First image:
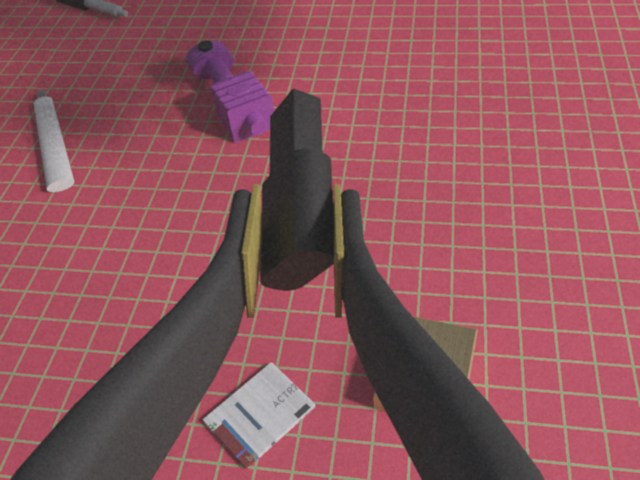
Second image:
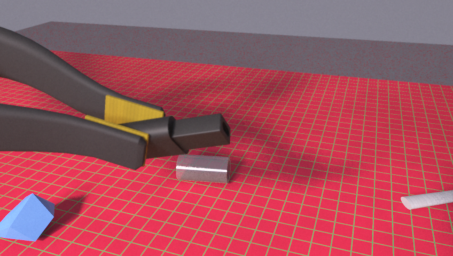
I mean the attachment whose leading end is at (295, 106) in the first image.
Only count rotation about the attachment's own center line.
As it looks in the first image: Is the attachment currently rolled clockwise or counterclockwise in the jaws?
Clockwise
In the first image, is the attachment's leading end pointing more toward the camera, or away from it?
Away
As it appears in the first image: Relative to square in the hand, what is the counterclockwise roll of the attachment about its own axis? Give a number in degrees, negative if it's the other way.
-30.7
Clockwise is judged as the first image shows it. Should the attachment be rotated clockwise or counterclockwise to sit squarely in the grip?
Counterclockwise
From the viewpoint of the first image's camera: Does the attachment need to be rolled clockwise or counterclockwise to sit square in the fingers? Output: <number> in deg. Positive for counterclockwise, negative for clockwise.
30.7
